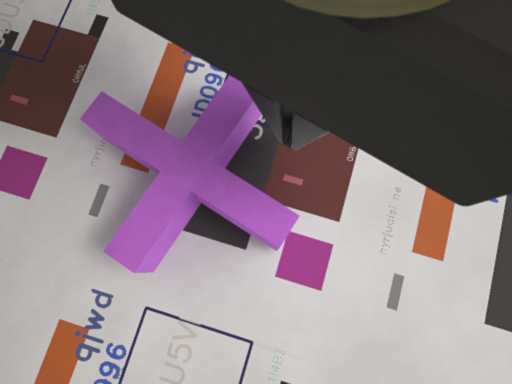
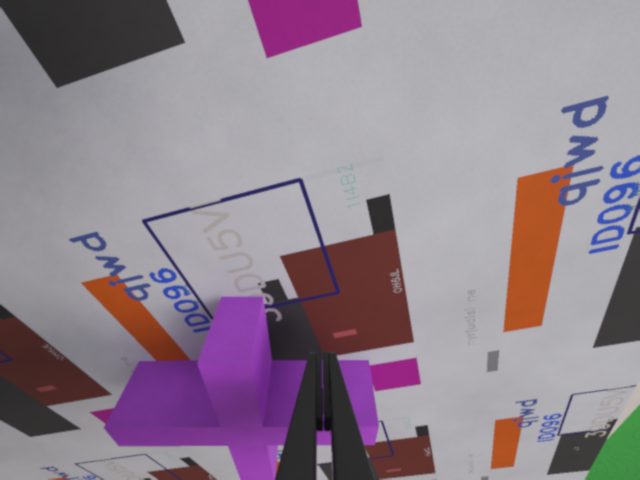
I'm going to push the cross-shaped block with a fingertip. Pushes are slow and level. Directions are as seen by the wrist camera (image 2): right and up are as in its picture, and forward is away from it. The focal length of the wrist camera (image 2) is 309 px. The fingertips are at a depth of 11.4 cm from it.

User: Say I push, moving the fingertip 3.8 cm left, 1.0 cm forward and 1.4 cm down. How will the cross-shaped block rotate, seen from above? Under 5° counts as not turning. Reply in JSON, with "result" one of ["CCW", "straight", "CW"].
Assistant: {"result": "CCW"}

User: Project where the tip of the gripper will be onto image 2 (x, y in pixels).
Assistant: (228, 384)

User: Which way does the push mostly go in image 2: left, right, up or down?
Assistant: left

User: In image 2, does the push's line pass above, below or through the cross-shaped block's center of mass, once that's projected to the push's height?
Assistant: Above it

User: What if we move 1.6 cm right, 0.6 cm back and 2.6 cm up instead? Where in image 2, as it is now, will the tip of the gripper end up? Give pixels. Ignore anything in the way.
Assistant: (368, 291)
